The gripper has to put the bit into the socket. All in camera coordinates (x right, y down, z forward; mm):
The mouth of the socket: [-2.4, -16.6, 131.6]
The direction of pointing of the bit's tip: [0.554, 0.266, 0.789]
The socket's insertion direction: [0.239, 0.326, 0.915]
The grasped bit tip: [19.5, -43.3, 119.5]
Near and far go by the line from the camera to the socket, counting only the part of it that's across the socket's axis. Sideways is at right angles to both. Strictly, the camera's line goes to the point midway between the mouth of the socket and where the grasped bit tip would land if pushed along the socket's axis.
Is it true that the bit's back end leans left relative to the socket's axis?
yes
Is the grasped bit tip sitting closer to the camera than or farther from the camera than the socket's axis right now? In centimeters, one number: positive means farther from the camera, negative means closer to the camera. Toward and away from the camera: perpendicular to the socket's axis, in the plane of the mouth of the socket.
+1.41
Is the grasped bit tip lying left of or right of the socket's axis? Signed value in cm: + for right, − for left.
+3.04
